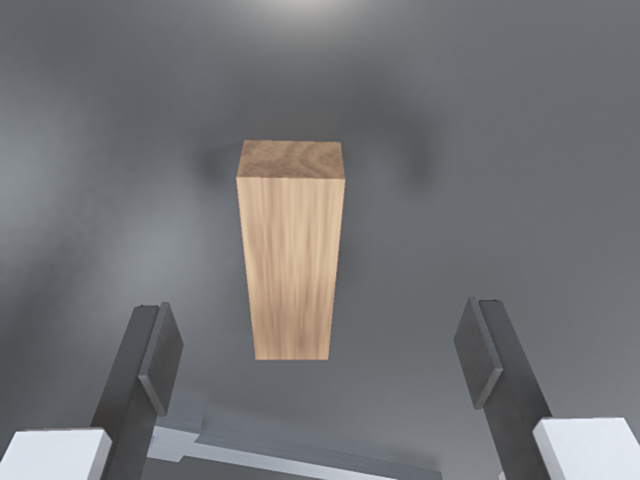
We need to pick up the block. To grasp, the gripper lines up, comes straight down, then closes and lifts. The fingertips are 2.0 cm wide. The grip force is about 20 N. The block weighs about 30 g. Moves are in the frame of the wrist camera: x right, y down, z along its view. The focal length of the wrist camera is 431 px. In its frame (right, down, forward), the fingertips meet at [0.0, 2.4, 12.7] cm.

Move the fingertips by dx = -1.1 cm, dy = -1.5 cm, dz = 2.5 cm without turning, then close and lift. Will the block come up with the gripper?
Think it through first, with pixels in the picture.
Open fingertips: [168, 268] and [405, 264]
Their height above the table: 1.0 cm
Way in: clear.
The fingers overlap it by 1.0 cm from their tips.
Width at the pads: 2.8 cm
Once gripped, the pads press on it head-on.
Weight: about 30 g
Center of mass: [292, 265], 0.0 cm horizontally from the middle of where it's gripped
The pads can hold that.
Answer: Yes.
